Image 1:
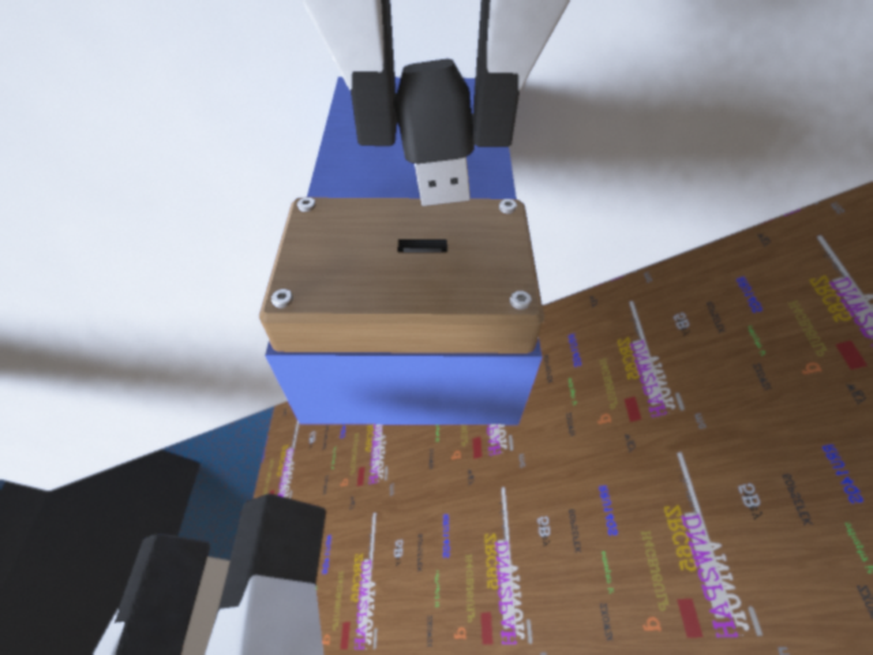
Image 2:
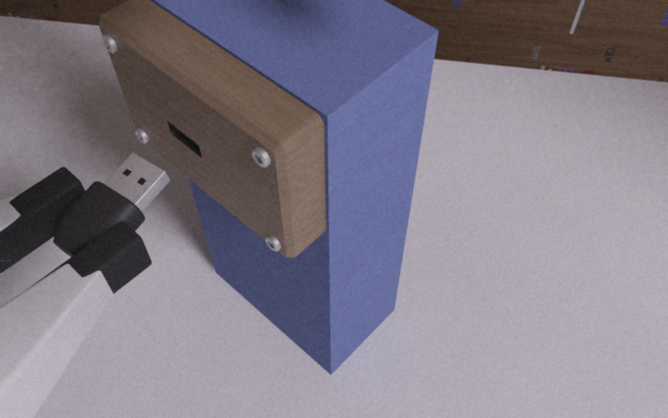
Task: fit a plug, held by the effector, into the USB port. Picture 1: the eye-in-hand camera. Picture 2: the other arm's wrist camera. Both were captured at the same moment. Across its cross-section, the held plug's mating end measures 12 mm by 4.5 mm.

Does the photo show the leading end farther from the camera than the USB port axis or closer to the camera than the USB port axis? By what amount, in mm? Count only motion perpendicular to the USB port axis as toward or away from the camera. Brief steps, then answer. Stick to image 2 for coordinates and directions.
Image 2: leading end at [151, 165], USB port at [184, 139]
Image 1: leading end at [446, 199], USB port at [422, 245]
Let g be the gap along the axis, d the offset away from image 2's camera, and s the offset downward in image 2
s ≈ 0.8 mm
In image 2 it looks 11.1 mm out along the axis: 0.94 g + 0.33 d = 11.1
In image 1 it looks 6.1 mm across the axis (right is positive): 0.67 d - 0.74 s = 6.1
Solving: g = 8.3 mm, d = 10.0 mm
=> farther, 10.0 mm

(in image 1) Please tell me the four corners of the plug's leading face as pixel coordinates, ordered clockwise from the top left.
[422, 197], [469, 191], [470, 200], [422, 206]

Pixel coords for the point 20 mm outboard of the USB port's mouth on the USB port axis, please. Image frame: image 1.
[421, 178]

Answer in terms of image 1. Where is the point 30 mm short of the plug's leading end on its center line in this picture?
[428, 68]

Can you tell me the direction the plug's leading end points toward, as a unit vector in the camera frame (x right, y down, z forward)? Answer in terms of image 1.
[0.14, 0.70, 0.70]

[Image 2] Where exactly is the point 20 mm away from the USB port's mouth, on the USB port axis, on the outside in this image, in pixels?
[120, 183]

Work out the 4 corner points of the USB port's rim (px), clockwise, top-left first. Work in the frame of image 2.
[166, 119], [198, 144], [202, 158], [170, 133]

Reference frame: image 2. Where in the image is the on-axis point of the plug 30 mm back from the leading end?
[71, 253]

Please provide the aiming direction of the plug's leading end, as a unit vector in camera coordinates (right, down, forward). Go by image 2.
[0.56, -0.74, 0.37]

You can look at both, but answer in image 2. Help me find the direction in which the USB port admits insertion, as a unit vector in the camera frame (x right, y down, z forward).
[0.68, -0.59, 0.43]

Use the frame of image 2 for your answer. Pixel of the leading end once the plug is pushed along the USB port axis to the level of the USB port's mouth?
[176, 148]

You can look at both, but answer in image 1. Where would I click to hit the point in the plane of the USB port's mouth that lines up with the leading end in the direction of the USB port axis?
[445, 224]
